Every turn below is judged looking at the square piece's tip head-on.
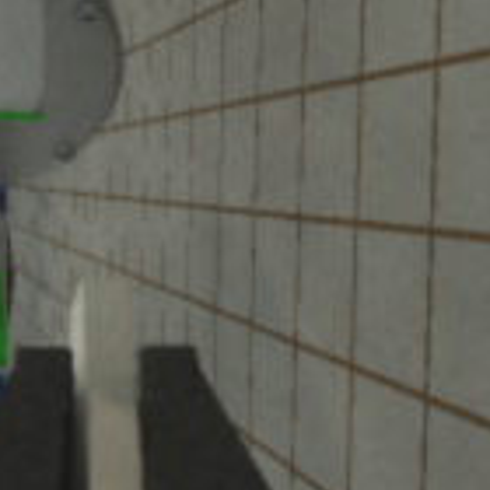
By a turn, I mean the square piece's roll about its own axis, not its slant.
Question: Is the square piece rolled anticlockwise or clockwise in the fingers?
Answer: anticlockwise
